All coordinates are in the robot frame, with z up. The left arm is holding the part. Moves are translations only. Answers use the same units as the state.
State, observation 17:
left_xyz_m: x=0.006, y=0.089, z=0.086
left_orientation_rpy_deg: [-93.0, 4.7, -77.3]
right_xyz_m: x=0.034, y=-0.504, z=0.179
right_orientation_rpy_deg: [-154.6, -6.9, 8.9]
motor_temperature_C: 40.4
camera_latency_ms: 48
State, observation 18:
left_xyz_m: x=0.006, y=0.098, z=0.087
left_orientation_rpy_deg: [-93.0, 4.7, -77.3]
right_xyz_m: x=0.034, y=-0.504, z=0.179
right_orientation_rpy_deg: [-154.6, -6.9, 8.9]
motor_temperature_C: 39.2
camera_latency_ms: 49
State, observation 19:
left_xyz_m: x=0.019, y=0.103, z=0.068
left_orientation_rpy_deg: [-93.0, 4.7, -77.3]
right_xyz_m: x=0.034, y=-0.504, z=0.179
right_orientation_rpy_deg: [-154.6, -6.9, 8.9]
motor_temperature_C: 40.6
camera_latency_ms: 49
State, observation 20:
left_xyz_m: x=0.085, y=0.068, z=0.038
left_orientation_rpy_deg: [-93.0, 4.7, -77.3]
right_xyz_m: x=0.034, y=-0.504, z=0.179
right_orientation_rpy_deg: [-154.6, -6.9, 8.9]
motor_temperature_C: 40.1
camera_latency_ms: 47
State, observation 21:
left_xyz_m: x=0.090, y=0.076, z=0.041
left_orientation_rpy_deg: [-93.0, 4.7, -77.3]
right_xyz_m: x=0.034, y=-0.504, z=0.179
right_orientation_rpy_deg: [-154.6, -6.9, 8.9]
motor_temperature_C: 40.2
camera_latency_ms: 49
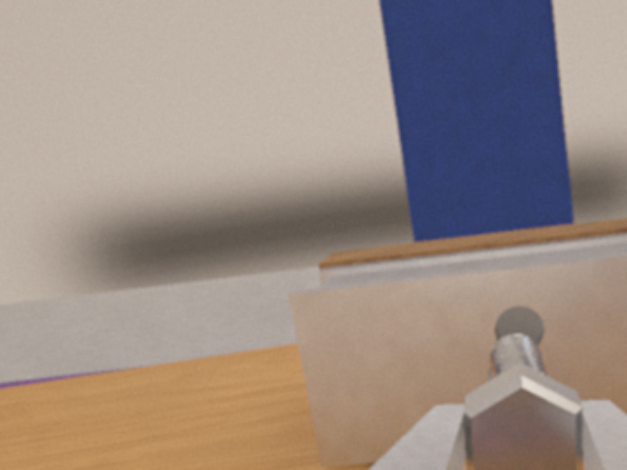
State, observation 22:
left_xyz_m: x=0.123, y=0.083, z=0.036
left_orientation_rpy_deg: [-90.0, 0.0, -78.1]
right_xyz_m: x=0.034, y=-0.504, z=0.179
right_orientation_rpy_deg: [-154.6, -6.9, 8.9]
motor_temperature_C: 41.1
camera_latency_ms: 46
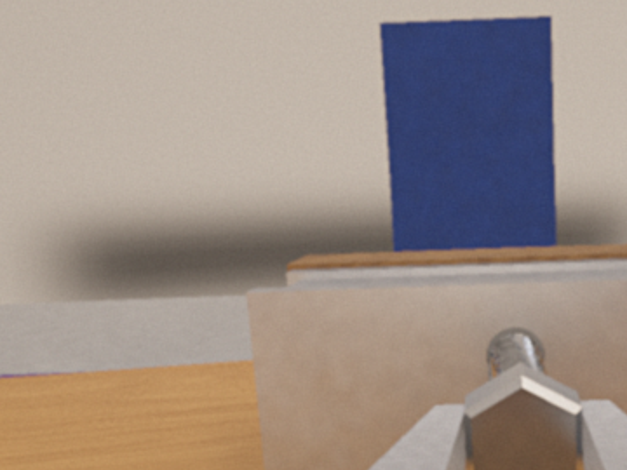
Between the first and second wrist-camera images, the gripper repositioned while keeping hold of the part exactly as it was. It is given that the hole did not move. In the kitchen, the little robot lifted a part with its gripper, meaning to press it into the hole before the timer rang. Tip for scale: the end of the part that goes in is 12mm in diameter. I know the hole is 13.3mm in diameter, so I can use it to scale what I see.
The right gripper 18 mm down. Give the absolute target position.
x=0.034, y=-0.504, z=0.161
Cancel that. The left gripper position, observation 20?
x=0.085, y=0.068, z=0.038
